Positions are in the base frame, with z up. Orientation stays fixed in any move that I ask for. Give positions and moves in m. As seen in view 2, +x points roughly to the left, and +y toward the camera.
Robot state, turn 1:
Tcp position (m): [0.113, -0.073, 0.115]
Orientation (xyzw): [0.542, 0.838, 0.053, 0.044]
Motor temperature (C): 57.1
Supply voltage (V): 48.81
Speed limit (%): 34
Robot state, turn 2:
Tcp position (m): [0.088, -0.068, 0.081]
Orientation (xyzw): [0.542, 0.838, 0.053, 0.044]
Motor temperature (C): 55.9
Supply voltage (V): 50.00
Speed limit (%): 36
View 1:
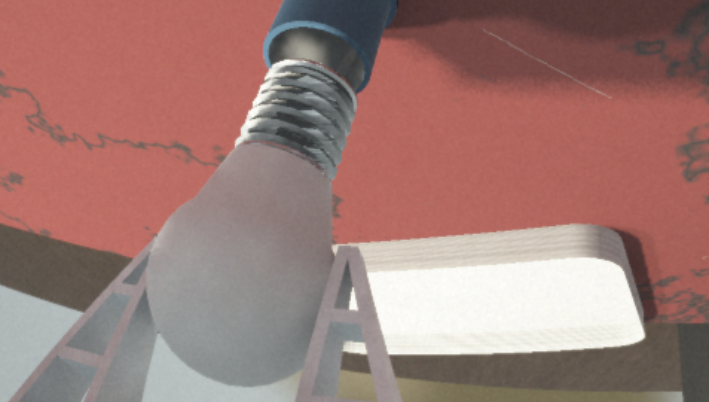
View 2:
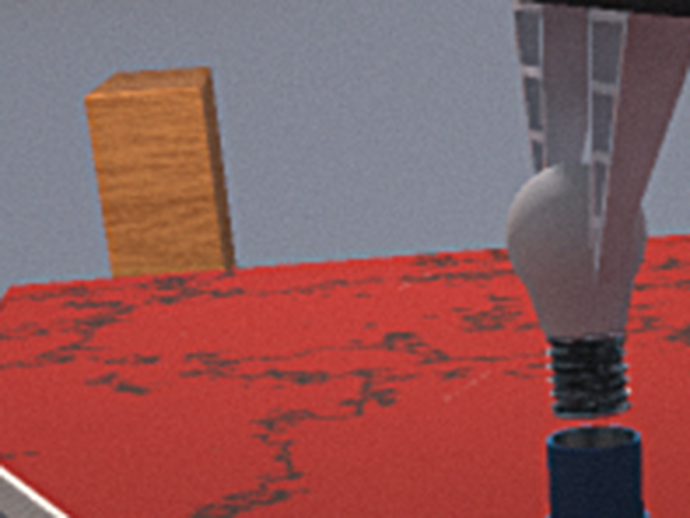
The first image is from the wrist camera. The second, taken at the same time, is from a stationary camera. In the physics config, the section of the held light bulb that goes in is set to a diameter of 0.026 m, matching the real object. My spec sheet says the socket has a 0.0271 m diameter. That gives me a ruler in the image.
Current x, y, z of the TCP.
[0.088, -0.068, 0.081]

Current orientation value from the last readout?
[0.542, 0.838, 0.053, 0.044]
